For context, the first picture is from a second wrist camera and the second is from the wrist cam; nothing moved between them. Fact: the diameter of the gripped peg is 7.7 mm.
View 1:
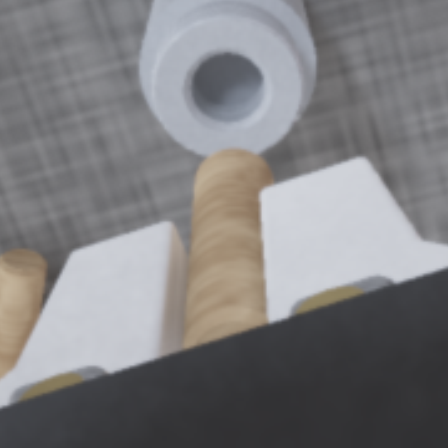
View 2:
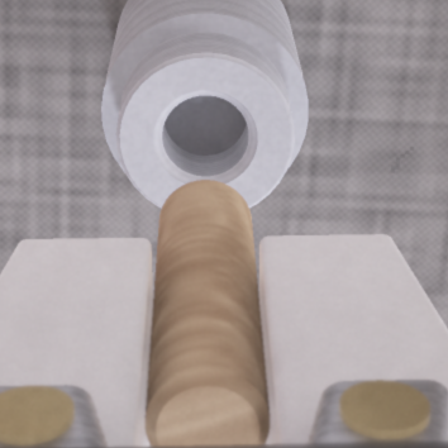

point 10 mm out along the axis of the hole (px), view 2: (206, 178)
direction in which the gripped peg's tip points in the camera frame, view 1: [-0.02, -0.37, 0.93]
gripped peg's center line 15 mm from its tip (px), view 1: (234, 254)
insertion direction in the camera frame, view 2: [-0.02, -0.37, 0.93]
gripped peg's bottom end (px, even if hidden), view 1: (234, 181)
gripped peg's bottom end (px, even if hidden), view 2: (205, 218)
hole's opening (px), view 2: (205, 139)
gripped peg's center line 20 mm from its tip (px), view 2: (206, 341)
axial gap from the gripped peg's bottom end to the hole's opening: 22.4 mm
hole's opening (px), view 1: (228, 90)
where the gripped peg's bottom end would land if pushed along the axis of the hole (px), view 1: (233, 102)
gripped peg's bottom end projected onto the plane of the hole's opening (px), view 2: (204, 124)
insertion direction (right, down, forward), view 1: [-0.02, -0.37, 0.93]
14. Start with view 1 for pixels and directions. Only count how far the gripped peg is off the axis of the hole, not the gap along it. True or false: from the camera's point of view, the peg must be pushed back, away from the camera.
False
